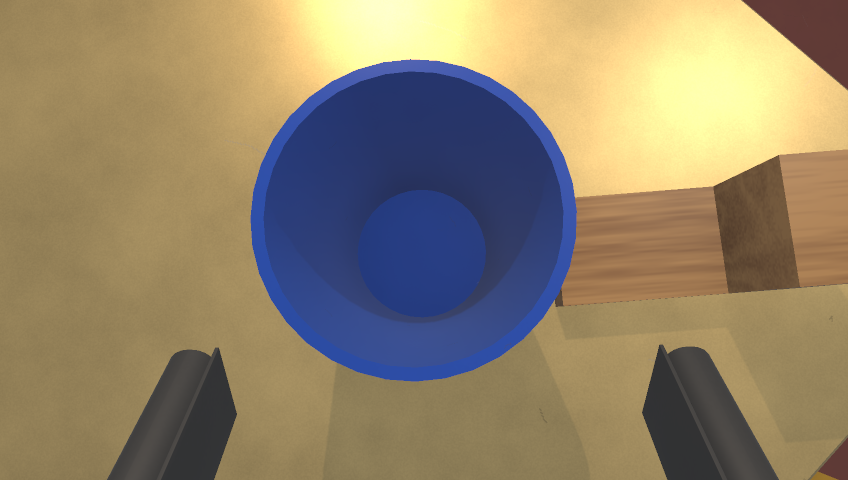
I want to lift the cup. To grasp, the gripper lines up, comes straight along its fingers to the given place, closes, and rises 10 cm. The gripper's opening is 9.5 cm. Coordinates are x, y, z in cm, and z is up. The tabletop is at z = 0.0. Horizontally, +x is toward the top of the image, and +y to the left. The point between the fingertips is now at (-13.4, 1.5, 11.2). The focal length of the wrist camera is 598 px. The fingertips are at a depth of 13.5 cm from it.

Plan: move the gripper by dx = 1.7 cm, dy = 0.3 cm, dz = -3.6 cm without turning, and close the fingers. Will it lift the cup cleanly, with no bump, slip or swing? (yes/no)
yes
